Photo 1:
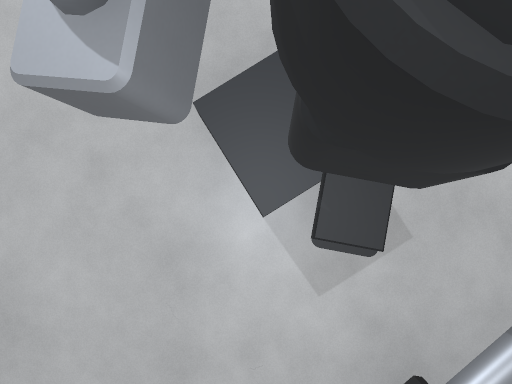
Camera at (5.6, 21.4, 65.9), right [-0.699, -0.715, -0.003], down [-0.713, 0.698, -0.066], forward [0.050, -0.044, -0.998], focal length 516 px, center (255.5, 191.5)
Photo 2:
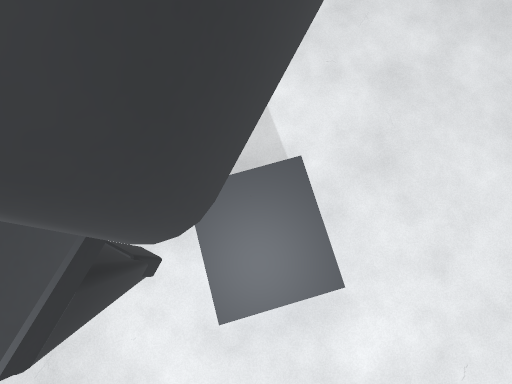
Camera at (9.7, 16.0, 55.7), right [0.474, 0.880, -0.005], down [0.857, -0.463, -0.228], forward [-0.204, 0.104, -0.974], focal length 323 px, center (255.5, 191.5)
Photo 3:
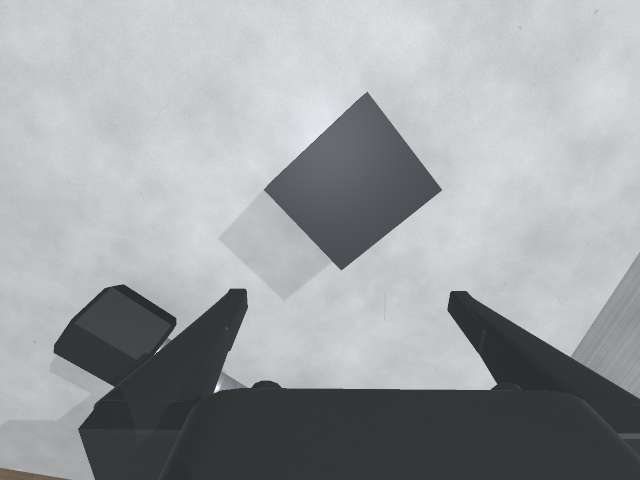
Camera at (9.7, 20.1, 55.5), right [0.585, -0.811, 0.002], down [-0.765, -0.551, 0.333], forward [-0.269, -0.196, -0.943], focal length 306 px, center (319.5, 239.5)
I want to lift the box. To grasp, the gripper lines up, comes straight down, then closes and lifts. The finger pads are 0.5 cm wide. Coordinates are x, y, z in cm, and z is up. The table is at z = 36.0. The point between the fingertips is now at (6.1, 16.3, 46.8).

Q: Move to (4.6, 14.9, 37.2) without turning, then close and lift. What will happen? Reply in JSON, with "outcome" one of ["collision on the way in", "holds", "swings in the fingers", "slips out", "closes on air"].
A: {"outcome": "slips out"}
